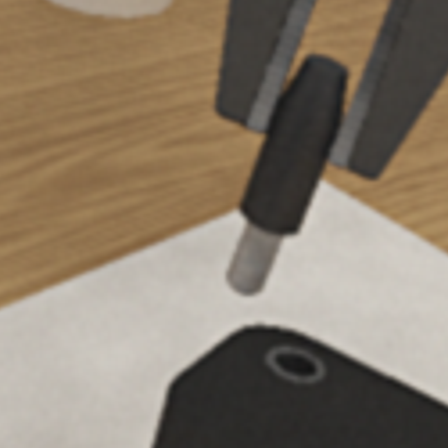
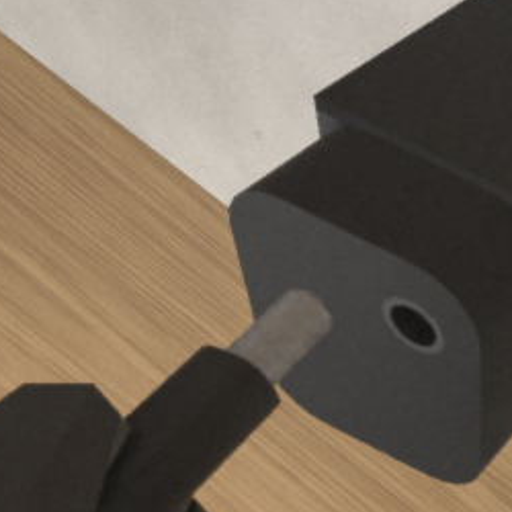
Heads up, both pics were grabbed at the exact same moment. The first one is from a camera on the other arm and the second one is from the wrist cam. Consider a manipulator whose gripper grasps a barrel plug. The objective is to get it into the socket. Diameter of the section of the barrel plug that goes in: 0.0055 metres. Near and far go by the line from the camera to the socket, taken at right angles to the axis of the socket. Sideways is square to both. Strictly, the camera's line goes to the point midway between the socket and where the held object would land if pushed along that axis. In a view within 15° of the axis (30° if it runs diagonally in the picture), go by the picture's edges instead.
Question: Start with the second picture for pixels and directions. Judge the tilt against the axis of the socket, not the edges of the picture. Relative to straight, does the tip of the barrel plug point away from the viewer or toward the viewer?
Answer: toward
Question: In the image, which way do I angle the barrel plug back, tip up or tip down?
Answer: Tip down
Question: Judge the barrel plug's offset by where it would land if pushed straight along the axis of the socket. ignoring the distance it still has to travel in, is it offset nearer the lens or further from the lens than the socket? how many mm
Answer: nearer the lens, 5 mm
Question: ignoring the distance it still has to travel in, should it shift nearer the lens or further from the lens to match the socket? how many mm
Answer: further from the lens, 5 mm
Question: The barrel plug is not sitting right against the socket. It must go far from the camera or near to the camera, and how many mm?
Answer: Far from the camera, by 5 mm.
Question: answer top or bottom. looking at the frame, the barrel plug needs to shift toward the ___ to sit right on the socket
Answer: bottom
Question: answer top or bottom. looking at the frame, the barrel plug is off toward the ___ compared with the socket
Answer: top
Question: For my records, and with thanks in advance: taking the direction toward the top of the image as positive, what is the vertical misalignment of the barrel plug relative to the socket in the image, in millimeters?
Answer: +9 mm
